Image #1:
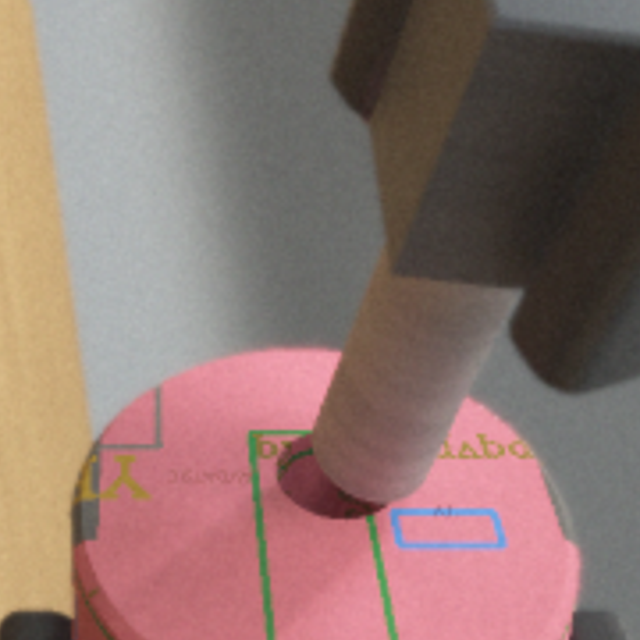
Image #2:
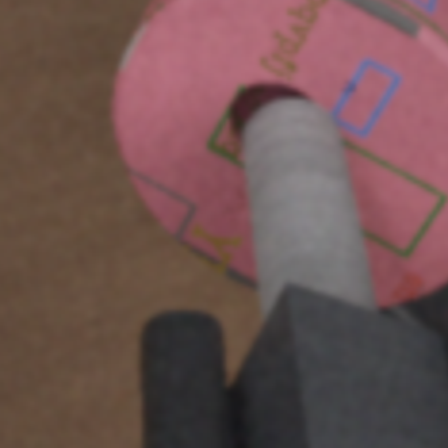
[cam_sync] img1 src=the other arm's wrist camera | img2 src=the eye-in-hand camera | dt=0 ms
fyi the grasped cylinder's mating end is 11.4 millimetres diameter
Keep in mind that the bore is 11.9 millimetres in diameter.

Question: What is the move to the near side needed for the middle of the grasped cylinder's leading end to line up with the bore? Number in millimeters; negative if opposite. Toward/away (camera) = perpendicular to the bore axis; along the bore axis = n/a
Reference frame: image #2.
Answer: -2
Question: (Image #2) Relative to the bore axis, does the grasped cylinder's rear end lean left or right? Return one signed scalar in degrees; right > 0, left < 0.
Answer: 16
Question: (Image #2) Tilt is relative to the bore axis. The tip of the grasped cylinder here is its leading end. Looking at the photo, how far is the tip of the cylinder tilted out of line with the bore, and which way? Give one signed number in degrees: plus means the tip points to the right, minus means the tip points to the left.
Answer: -16°
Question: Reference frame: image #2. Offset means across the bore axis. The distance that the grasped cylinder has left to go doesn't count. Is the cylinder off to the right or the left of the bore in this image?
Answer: The right
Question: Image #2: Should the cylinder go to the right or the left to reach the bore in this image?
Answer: The left
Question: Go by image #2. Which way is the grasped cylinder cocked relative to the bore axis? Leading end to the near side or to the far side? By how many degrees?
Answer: far side, 6°
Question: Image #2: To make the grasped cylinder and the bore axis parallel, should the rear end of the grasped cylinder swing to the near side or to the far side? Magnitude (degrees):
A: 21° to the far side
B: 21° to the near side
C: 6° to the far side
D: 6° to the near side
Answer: C
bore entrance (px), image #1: (337, 473)
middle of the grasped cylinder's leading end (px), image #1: (370, 447)
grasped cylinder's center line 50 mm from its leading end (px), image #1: (540, 60)
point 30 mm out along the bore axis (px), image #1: (355, 211)
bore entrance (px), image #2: (277, 124)
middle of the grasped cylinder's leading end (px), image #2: (292, 141)
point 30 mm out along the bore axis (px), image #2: (216, 313)
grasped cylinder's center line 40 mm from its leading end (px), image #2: (337, 424)
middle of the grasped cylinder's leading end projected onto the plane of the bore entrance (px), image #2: (300, 115)
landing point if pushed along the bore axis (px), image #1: (367, 486)
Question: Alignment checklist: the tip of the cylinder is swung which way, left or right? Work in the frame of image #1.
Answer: left
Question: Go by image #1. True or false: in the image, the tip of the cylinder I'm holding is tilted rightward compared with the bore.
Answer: False
